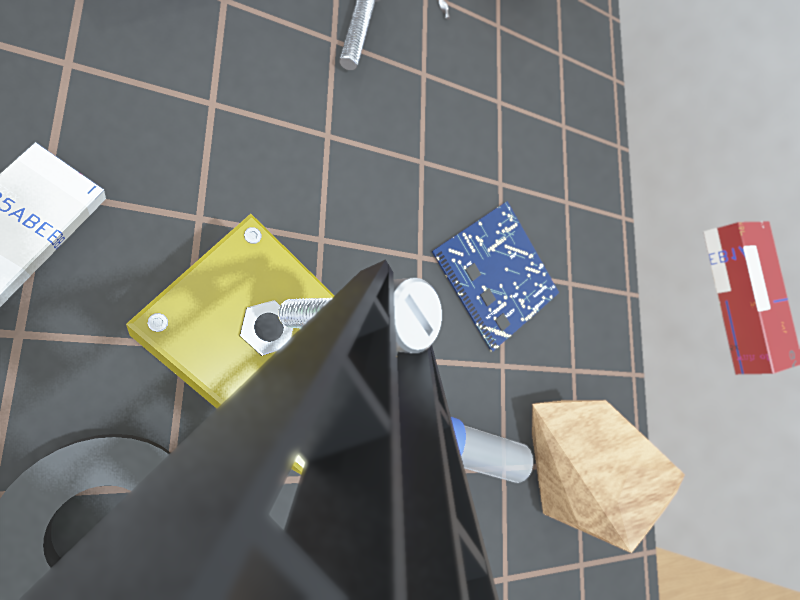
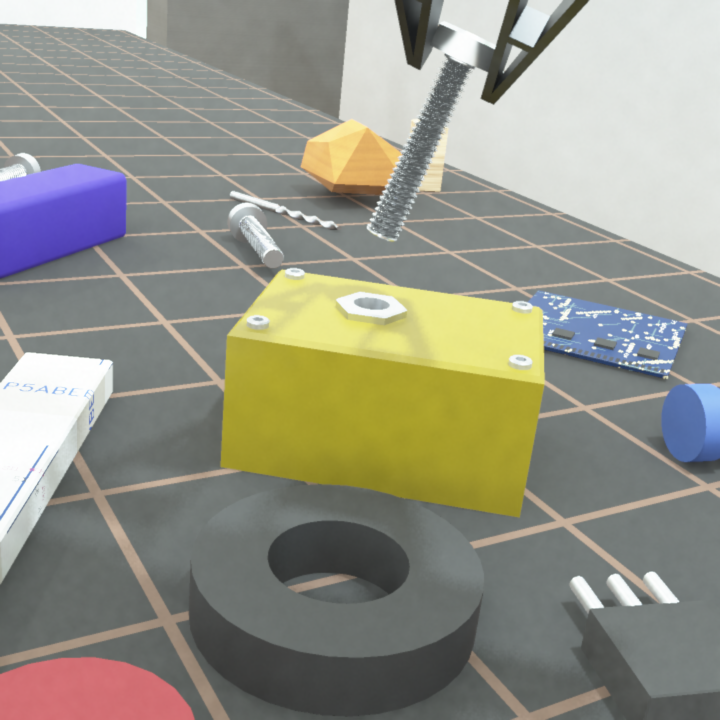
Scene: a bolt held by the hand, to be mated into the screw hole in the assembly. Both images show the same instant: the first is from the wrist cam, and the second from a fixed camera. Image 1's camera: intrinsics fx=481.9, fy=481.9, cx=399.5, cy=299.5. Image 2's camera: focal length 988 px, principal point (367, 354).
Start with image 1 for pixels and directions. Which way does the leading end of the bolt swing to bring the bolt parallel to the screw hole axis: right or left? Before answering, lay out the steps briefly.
Leading end at (290, 313)
30 mm back along its center line: (359, 314)
If it were straight, that would be at (325, 295)
The difference has a component of 36.7 px right
At about 4.2 px/mm, that's 36.7 / 4.2 = 8.7 mm
Its tail end leans asin(8.7 / 30) = 17° that way, so its leading end points left
So: Right
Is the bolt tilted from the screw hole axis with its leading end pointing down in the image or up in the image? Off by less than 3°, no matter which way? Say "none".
Up
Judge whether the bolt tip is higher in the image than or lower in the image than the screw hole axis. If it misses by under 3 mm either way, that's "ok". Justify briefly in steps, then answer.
Leading end at (290, 313), screw hole at (269, 327)
Gap along the axis ≈ 16.3 mm
Pushed straight in, it lands at (276, 320)
Its miss has a component of 7.0 px up in the image
Scale that way ≈ 3.28 px/mm
Offset = 7.0 / 3.28 = 2.1 mm
So: ok
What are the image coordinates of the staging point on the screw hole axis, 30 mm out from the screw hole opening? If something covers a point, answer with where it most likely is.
(296, 313)
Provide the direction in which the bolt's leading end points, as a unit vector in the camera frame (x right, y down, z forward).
[-0.69, 0.01, 0.72]
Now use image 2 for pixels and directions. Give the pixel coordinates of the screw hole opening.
(371, 303)
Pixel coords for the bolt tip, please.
(381, 234)
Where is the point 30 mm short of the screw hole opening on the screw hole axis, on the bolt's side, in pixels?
(385, 180)
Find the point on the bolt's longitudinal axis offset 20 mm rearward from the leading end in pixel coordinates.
(416, 156)
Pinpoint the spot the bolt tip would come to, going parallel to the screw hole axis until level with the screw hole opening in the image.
(374, 299)
